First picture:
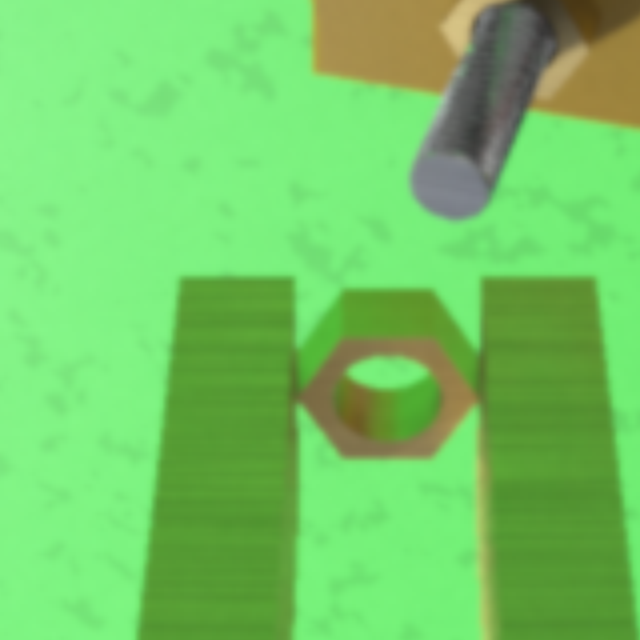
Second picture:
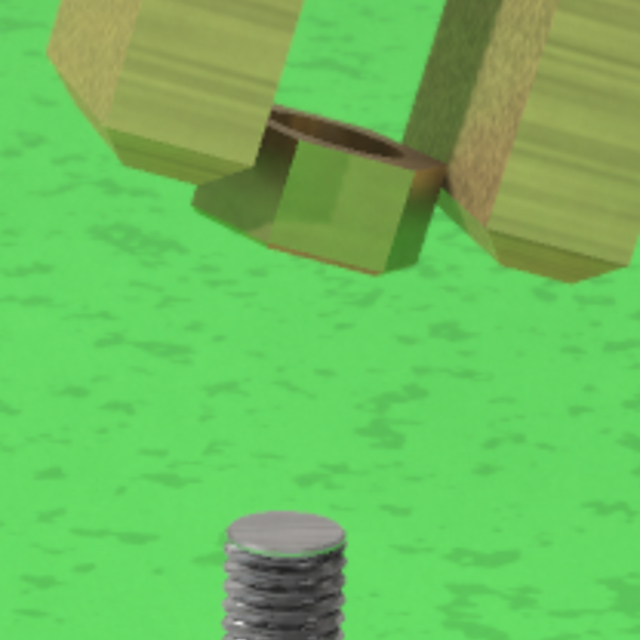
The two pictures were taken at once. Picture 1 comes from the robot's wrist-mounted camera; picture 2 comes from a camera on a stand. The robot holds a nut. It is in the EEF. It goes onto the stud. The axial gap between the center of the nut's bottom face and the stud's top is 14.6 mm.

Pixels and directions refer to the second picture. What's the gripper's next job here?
Tilt the nut's back end 15.4° left and 6.2° to the near side, pivoting on its leading end. Shift the nut 1.4 mm to the far side. Then slide it straight on.
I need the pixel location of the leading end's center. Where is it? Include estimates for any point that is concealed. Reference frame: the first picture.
[387, 346]
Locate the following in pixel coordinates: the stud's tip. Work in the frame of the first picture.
[448, 188]
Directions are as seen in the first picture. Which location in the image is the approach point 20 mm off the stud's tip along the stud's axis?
[361, 385]
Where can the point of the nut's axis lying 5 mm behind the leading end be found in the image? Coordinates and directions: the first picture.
[387, 398]
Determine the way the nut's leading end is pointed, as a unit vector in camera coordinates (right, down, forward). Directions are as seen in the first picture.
[0.00, -0.52, 0.85]
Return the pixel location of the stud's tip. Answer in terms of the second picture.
[286, 529]
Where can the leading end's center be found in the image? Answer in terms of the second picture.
[302, 240]
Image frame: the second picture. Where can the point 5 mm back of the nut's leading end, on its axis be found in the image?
[335, 136]
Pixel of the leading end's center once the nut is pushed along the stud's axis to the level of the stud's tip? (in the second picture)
[293, 539]
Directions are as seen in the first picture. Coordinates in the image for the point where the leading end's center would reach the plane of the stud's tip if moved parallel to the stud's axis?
[449, 206]
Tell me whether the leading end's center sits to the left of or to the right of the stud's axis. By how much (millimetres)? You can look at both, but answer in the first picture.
0.5 mm right
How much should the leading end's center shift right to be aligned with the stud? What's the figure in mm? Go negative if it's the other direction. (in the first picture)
-0.5
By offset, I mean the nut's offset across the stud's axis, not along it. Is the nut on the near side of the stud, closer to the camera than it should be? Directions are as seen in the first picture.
No
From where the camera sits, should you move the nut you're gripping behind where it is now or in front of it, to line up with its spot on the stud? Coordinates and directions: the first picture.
In front
